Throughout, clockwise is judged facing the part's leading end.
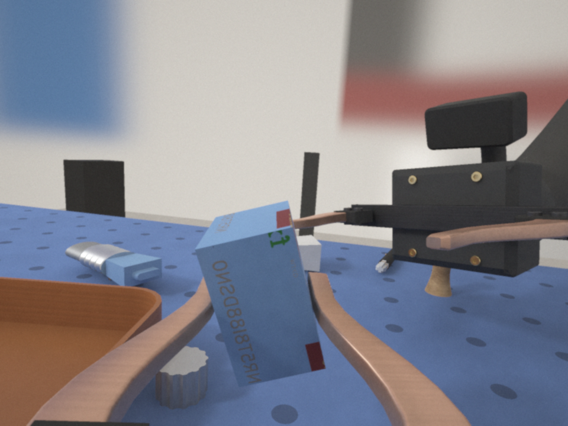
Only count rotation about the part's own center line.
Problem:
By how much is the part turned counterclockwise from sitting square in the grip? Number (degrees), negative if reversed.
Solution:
-16.5
